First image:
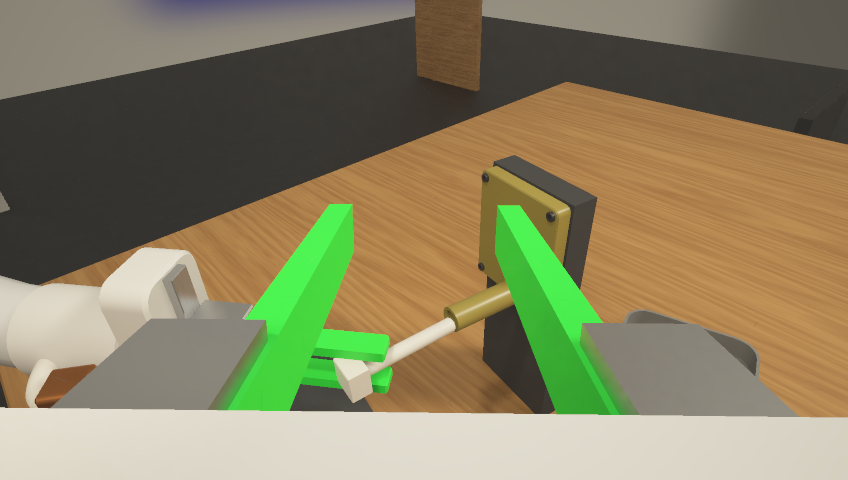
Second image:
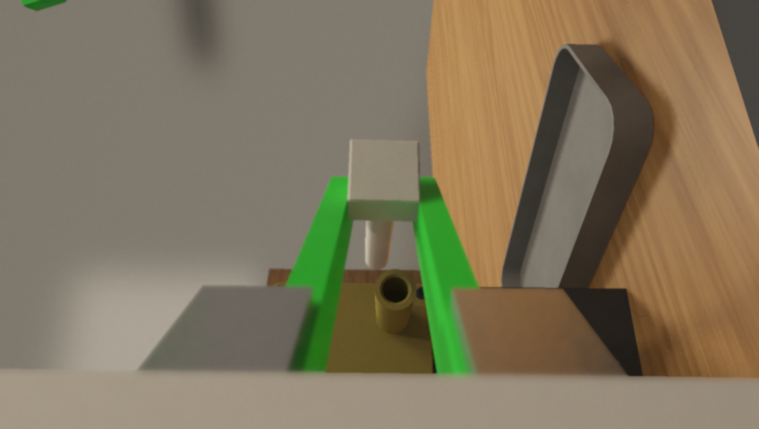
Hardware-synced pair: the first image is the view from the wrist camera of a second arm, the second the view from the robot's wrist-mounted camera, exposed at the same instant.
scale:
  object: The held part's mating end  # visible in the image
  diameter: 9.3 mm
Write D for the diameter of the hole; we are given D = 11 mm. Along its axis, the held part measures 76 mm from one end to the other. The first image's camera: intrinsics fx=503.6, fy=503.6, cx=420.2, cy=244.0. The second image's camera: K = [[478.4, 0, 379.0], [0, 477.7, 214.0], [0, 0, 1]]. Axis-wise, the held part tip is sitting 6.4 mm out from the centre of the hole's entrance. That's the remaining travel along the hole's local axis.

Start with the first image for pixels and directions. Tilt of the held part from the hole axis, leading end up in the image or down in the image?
Up

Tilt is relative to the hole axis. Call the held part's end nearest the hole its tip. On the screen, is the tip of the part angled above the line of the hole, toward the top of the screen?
Yes

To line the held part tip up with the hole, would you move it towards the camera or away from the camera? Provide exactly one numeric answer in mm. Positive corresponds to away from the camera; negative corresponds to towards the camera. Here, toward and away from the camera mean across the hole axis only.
13.0

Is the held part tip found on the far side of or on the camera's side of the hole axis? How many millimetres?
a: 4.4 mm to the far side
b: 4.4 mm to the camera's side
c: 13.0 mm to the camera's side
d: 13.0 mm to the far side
c

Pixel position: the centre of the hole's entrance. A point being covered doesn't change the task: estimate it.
[450, 319]

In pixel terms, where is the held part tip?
[452, 323]

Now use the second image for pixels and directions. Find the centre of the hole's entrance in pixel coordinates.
[395, 289]

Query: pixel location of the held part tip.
[376, 259]

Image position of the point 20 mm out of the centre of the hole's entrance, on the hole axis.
[397, 276]

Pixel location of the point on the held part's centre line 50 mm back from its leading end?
[381, 209]

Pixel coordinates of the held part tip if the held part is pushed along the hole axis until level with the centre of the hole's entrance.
[376, 264]

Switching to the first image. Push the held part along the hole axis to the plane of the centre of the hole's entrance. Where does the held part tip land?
[460, 319]
